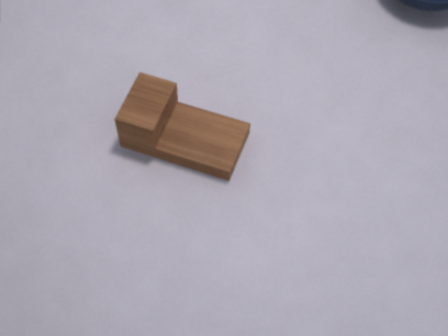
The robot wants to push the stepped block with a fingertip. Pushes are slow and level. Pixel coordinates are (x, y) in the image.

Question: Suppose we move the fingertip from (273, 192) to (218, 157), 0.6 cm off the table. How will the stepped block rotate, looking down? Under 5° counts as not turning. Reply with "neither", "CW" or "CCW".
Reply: neither
